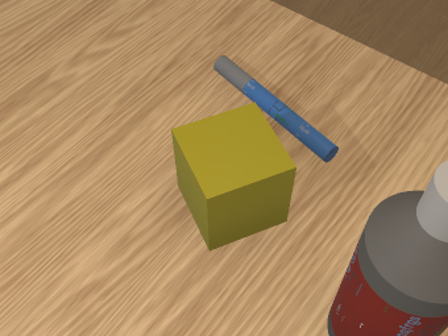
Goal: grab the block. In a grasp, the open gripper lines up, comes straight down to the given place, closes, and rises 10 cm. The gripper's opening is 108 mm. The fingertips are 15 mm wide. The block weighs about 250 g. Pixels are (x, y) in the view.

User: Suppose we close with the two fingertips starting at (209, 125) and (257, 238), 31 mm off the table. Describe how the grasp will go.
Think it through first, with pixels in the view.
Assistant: Way in: clear.
The fingers overlap it by 37 mm from their tips.
Width at the pads: 64 mm
Once gripped, the pads press on it about 5° from head-on.
Weight: about 250 g
Center of mass: (231, 177), 1 mm horizontally from the middle of where it's gripped
The pads can hold that.
Answer: It's held firmly, and lifts cleanly.
